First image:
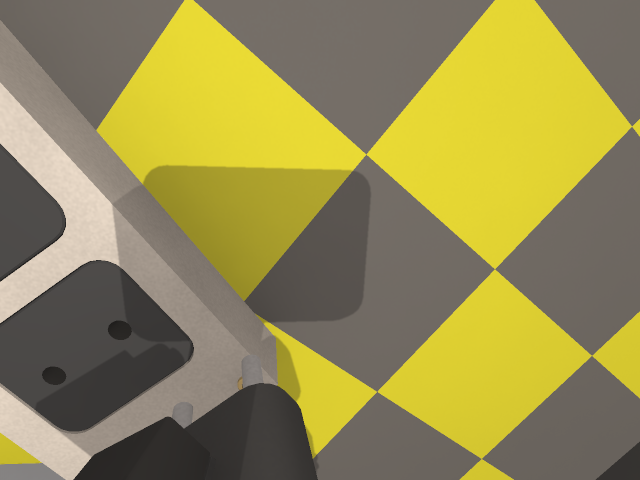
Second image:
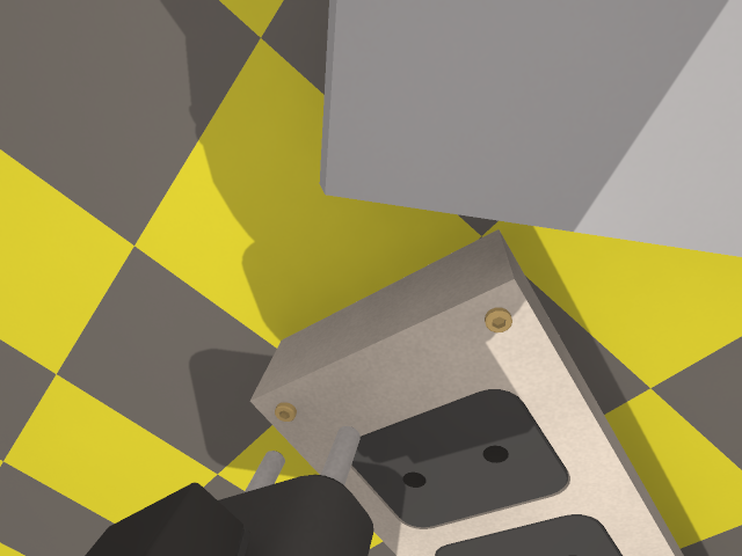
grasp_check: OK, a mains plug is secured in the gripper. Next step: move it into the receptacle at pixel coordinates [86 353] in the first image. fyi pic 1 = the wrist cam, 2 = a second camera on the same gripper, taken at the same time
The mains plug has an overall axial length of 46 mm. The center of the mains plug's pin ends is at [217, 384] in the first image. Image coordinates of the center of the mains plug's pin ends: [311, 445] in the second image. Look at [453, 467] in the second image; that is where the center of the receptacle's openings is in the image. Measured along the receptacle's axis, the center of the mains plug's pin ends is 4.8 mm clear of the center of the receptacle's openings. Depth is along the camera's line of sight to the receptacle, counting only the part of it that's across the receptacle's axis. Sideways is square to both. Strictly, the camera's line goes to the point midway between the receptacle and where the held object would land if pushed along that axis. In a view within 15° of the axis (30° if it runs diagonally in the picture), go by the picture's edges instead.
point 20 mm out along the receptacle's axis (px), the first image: [37, 420]
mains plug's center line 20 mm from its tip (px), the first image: [215, 460]
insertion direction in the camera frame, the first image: [-0.13, -0.32, 0.94]
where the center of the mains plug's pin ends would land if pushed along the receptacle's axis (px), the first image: [219, 371]
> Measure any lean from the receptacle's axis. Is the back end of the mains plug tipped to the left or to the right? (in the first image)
right
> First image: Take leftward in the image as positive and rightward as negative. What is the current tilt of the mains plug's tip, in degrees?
6°
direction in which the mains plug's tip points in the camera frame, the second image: [0.23, -0.42, 0.88]
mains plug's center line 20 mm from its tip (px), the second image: [268, 540]
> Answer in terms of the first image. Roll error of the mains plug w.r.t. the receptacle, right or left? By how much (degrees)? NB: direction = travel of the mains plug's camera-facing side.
right, 1 degree
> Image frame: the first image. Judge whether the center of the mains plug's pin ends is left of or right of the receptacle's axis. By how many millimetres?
right, 29.1 mm
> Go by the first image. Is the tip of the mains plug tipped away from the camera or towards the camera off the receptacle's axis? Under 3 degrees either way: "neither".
neither
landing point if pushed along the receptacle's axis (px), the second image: [317, 426]
